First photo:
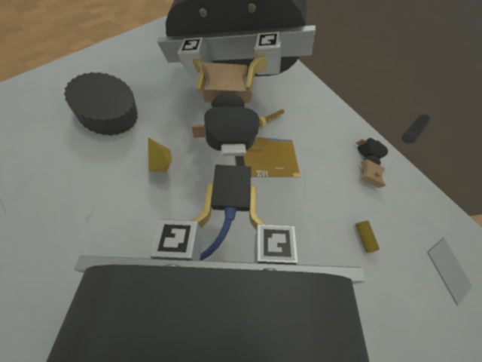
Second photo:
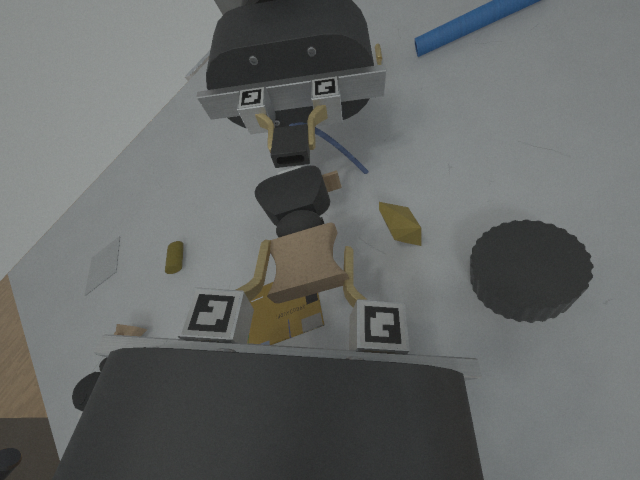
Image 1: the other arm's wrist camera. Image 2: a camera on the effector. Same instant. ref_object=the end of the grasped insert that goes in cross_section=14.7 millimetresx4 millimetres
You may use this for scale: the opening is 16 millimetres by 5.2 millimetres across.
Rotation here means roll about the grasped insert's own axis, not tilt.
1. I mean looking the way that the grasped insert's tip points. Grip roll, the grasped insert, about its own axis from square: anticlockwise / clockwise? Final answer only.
anticlockwise
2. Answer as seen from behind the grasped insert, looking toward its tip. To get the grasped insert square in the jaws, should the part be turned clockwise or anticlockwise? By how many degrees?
17° clockwise
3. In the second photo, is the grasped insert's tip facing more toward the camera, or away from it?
away
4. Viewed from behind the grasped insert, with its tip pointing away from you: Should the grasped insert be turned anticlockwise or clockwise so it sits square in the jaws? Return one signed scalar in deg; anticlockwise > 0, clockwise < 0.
-17
